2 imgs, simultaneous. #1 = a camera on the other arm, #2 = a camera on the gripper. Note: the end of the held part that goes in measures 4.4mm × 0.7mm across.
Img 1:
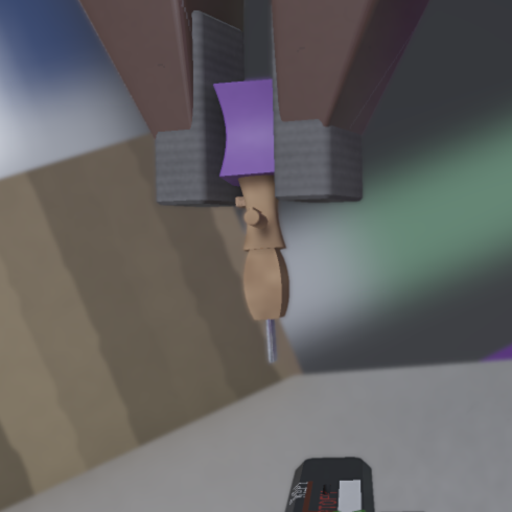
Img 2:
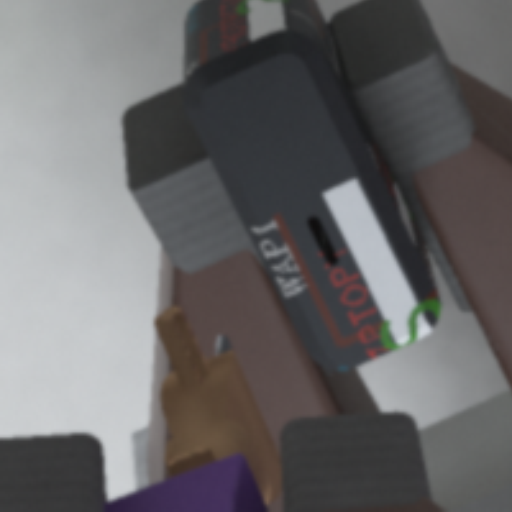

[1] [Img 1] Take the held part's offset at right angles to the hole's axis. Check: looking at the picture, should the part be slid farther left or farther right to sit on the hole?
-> Farther right
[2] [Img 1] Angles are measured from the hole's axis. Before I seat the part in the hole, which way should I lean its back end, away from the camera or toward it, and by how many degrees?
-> Toward the camera, by 4 degrees.
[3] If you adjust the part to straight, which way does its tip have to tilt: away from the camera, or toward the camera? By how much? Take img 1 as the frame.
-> Away from the camera, 4 degrees
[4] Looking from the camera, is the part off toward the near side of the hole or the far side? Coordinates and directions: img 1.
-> Far side
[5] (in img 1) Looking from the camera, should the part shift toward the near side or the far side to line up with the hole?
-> Near side
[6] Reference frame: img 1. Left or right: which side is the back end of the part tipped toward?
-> Left
